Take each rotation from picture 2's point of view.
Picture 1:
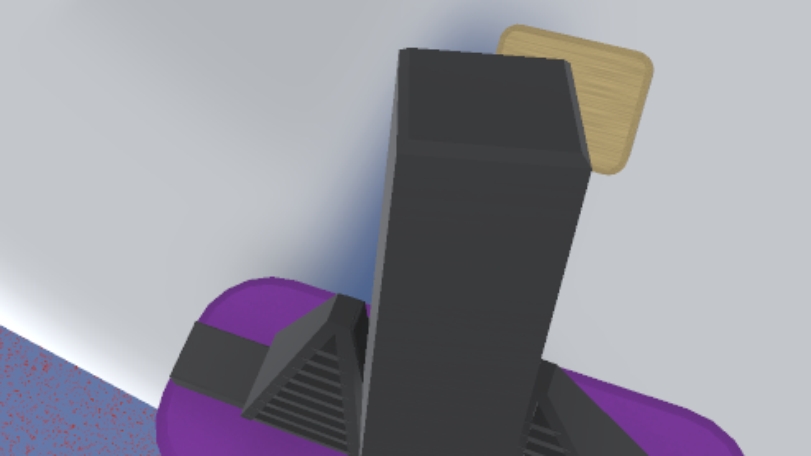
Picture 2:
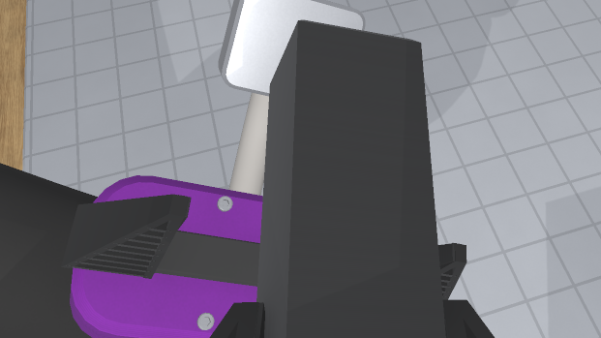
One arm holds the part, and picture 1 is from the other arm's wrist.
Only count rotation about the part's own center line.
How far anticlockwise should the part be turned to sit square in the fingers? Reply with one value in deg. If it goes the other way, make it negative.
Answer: +19
